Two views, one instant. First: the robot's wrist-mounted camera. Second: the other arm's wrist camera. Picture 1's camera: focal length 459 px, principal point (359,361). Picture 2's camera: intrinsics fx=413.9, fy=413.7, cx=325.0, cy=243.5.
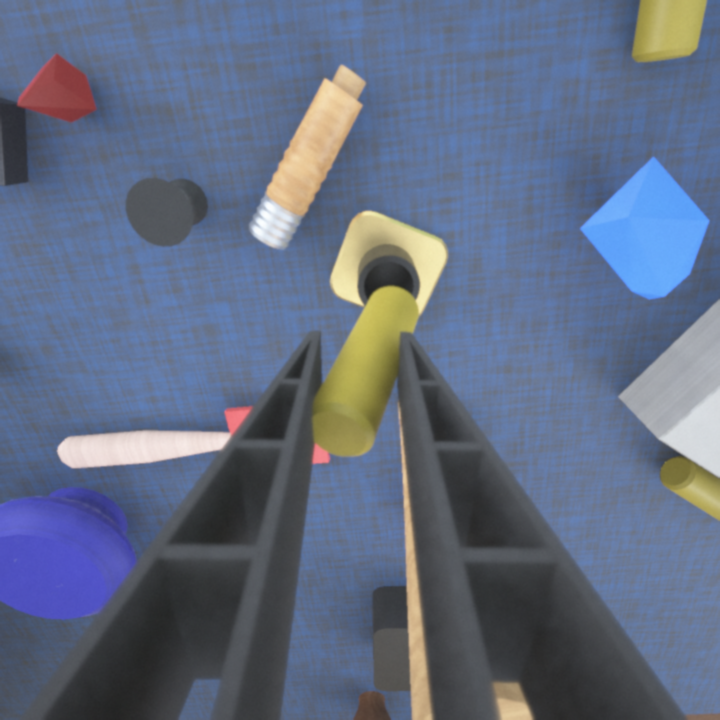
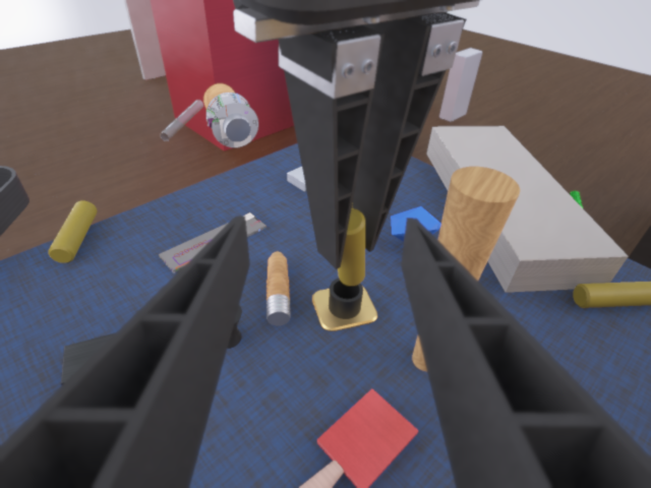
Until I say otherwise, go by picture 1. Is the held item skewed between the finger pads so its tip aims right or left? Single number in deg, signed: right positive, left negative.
16

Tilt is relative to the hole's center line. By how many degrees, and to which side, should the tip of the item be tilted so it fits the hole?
17° to the left

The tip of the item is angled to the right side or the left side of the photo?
It is angled to the right side.

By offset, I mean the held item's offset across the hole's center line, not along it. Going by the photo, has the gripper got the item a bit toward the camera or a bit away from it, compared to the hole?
A bit away from the camera, 3 mm.

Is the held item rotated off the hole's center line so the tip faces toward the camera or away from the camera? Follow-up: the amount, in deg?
6 degrees toward
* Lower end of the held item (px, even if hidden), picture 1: (394,308)
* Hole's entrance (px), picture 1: (388,286)
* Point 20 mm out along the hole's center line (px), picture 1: (392,308)
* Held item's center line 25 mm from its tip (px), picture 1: (373,353)
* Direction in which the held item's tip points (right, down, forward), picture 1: [0.27, -0.57, 0.77]
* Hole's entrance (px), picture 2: (346,289)
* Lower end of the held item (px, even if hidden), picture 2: (351,274)
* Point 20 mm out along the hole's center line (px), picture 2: (348,265)
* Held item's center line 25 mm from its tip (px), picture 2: (350,252)
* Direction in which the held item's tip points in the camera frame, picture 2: [0.08, 0.53, 0.84]
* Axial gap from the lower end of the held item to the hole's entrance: 14 mm
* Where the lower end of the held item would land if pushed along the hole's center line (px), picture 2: (350,290)
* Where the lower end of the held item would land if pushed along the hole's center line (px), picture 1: (391,293)
